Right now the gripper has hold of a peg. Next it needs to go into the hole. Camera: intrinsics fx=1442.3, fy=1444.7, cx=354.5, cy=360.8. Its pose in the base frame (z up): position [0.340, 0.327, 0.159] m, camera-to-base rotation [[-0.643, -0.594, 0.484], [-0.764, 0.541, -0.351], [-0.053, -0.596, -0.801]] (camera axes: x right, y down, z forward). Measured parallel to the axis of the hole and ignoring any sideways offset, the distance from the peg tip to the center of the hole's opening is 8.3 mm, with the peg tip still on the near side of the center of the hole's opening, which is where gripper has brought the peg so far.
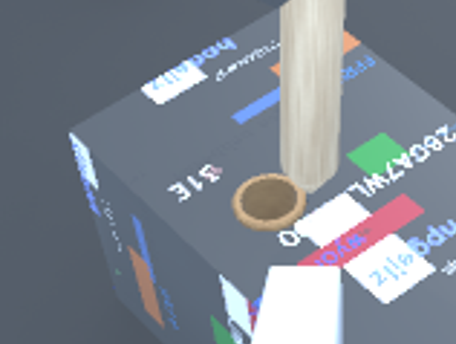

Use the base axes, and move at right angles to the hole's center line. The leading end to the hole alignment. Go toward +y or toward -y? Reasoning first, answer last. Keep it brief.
Move to the right ≈ -6.1 mm, along [-0.55, -0.84, 0.00]
Move further from the camera ≈ 6.6 mm, along [0.84, -0.55, 0.00]
y: -6.1 × -0.84 + 6.6 × -0.55 = 1.5 mm
Answer: +y
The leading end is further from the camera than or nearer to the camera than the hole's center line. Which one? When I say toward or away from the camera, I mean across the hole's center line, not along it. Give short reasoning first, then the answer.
Leading end at [309, 187], hole at [269, 199]
Gap along the axis ≈ 8.3 mm
Pushed straight in, it lands at [313, 226]
Its miss has a component of 32.9 px nearer to the camera
Scale that way ≈ 4.94 px/mm
Offset = 32.9 / 4.94 = 6.7 mm
Answer: nearer
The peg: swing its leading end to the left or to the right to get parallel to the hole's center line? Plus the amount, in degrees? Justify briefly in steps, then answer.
Leading end at [309, 187]
30 mm back along its center line: [311, 21]
If it were straight, that would be at [290, 23]
The difference has a component of 21.3 px to the right
At about 7.88 px/mm, that's 21.3 / 7.88 = 2.7 mm
Its upper end leans asin(2.7 / 30) = 5° that way, so its leading end points to the left
Answer: 5° right
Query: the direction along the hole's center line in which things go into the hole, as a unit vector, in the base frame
[0.00, 0.00, -1.00]
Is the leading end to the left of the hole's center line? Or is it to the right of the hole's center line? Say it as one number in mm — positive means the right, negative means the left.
6.1
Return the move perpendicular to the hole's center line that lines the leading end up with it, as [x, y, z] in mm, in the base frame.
[8.9, 1.5, 0.0]
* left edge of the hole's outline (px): [240, 202]
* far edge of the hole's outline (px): [266, 178]
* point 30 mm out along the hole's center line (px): [246, 45]
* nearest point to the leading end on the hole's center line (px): [263, 159]
